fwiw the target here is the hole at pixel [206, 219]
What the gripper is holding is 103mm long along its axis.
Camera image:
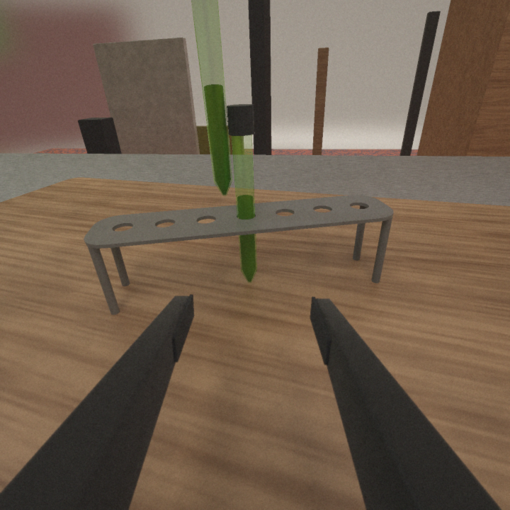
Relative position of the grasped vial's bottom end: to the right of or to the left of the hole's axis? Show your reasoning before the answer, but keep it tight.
Tip at (224, 195), hole at (206, 219)
Gap along the axis ≈ 9.9 mm
Pushed straight in, it lands at (226, 211)
Its miss has a component of 20.6 px to the right
Scale that way ≈ 1.73 px/mm
Offset = 20.6 / 1.73 = 11.9 mm
Answer: right
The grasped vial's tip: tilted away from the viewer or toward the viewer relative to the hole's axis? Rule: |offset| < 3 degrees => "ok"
away
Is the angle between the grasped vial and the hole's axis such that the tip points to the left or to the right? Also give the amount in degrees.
right, 1 degree
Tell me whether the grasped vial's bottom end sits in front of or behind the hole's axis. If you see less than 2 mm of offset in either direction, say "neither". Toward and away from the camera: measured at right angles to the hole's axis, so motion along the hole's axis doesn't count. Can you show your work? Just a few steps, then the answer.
Tip at (224, 195), hole at (206, 219)
Gap along the axis ≈ 9.9 mm
Pushed straight in, it lands at (226, 211)
Its miss has a component of 6.6 px away from the viewer
Scale that way ≈ 0.65 px/mm
Offset = 6.6 / 0.65 = 10.2 mm
Answer: behind
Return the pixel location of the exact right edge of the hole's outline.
(216, 218)
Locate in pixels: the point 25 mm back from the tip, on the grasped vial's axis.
(220, 153)
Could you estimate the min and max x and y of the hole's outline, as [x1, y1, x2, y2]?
[196, 215, 215, 223]
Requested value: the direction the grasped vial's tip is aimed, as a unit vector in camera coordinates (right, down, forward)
[0.02, 0.73, 0.68]
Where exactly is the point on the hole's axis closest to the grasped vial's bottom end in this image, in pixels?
(204, 202)
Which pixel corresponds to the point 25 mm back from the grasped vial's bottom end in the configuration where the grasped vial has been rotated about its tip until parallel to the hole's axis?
(220, 150)
